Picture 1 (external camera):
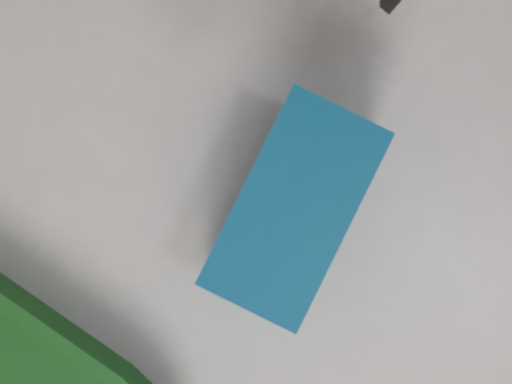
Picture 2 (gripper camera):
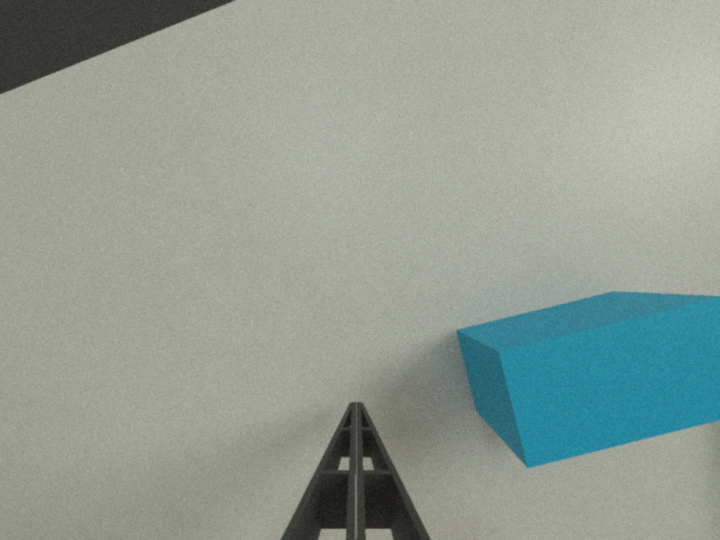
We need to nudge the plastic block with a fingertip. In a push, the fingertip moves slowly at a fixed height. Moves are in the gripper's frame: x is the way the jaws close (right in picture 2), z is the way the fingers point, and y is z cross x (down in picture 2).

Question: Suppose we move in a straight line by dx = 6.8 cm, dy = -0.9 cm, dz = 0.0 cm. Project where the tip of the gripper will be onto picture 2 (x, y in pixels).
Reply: (525, 384)

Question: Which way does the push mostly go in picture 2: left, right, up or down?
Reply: right

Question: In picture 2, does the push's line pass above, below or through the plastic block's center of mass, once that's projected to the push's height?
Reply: Below it

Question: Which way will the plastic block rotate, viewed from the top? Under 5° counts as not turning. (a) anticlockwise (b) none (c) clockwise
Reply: a
